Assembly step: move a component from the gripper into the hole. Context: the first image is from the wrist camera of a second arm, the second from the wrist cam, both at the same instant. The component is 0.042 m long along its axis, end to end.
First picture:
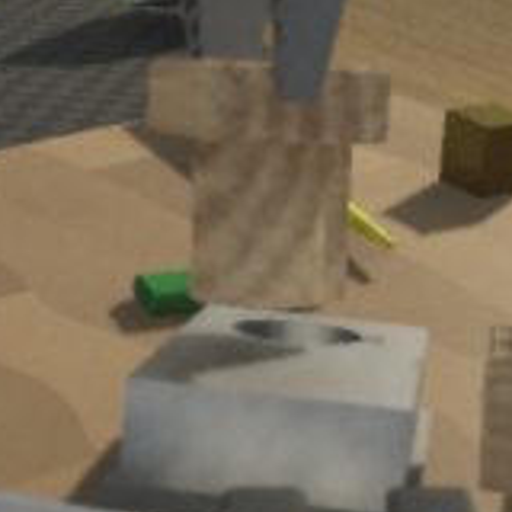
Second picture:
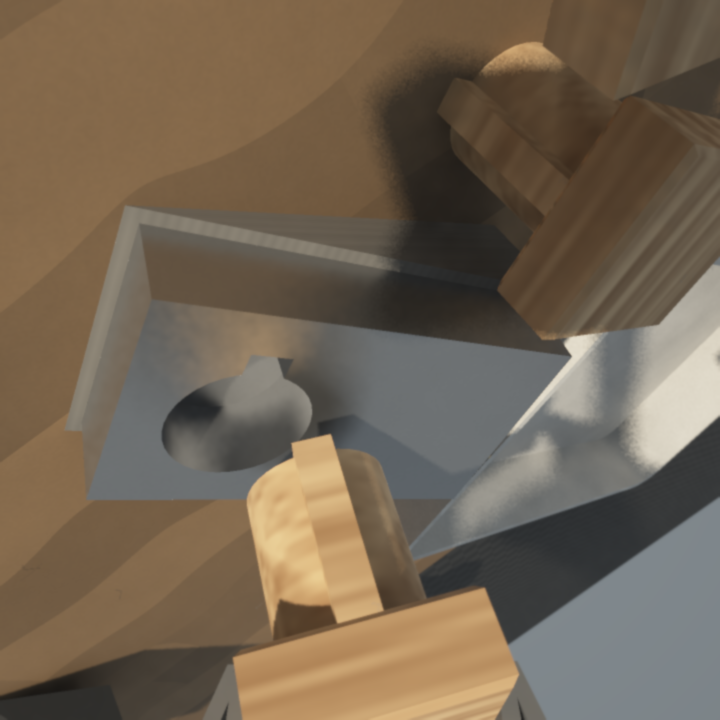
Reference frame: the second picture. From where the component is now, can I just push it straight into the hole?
Not yet. Swing the component's tail end 2° toward the viewer, pivoting on its tip. Turn it 26° clockwise, as seen from its tail end. Move the component 9.5 mm to the left and 12.8 mm toward the viewer. Then guide it straight in.
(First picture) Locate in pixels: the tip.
(256, 298)
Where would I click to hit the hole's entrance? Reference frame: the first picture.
(297, 331)
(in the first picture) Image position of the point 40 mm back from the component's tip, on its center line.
(265, 72)
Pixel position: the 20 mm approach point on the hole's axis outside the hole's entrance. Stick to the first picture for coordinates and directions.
(307, 225)
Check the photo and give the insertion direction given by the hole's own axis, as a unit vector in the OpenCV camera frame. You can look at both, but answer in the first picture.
[-0.09, 0.98, 0.17]
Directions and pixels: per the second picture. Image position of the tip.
(316, 489)
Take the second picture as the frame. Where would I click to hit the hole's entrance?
(239, 426)
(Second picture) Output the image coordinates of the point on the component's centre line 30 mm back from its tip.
(363, 665)
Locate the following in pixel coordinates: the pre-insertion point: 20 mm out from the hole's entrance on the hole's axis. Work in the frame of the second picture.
(264, 532)
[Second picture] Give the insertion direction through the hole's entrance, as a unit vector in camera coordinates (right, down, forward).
[-0.30, -0.71, 0.64]
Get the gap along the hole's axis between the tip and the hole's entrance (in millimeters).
7.8 mm
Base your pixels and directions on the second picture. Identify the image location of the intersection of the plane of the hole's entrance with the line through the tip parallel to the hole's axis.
(304, 453)
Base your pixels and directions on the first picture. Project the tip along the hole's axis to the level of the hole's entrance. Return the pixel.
(252, 341)
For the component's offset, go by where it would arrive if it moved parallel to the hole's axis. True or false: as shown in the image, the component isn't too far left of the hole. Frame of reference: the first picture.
False
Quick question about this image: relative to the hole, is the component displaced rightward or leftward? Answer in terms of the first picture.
It's displaced leftward.
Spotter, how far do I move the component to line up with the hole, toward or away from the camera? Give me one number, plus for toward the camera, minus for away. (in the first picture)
-13.8 mm
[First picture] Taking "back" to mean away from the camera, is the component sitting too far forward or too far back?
too far forward
